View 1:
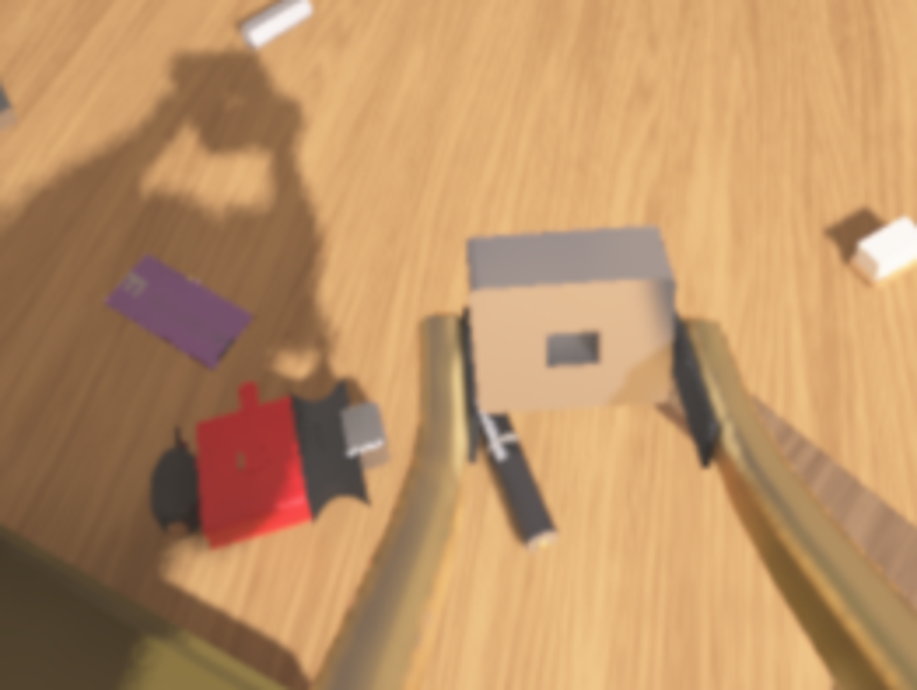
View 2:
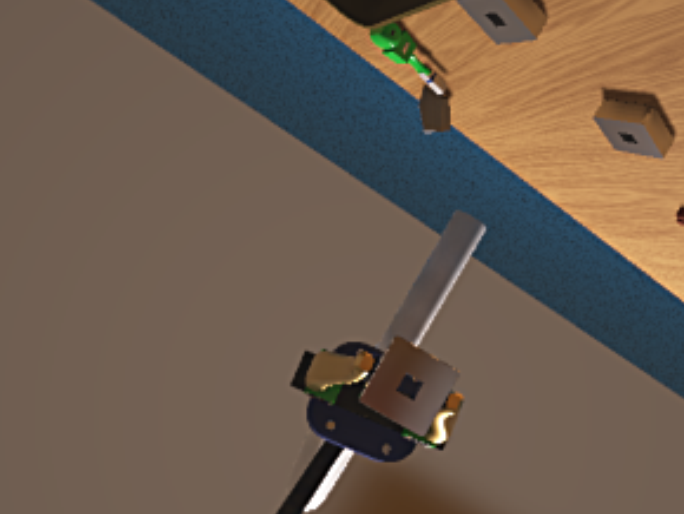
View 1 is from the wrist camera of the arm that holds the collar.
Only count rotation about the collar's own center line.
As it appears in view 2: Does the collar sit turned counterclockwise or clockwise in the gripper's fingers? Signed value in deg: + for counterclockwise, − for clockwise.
-6
